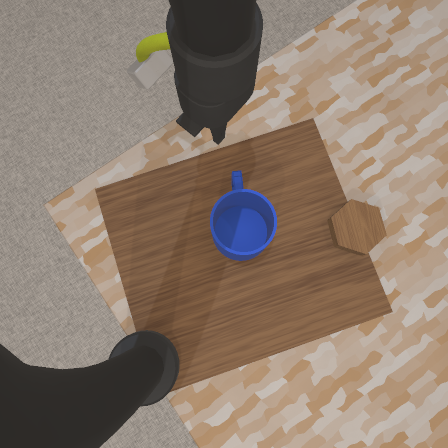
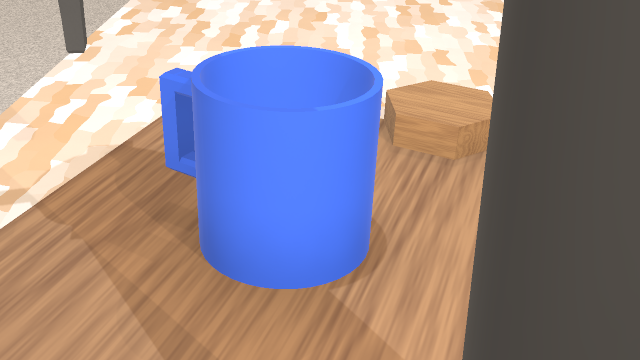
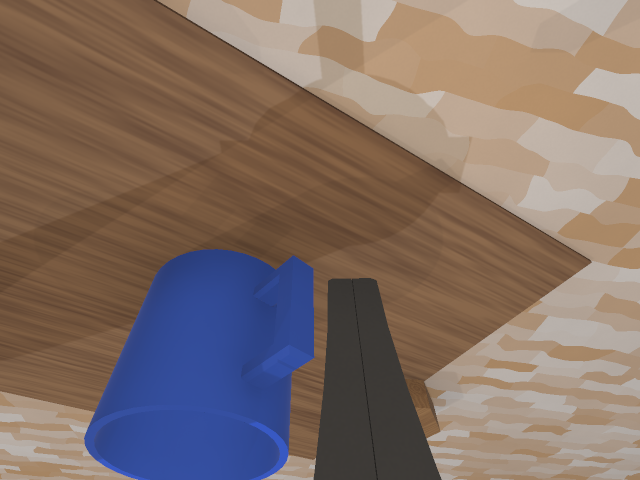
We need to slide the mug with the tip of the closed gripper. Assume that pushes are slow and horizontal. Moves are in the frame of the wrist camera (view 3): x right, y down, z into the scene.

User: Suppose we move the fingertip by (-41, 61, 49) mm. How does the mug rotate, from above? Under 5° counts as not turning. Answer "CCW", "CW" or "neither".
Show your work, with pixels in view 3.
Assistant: The push goes from (350, 286) to (238, 424).
In view 3, it goes mostly down.
The center of mass is at (219, 348). Projected to the push's height, it's at (201, 432).
The push's line passes right of the center of mass.
Pushing down, right of the center of mass, turns it clockwise.
Answer: CW
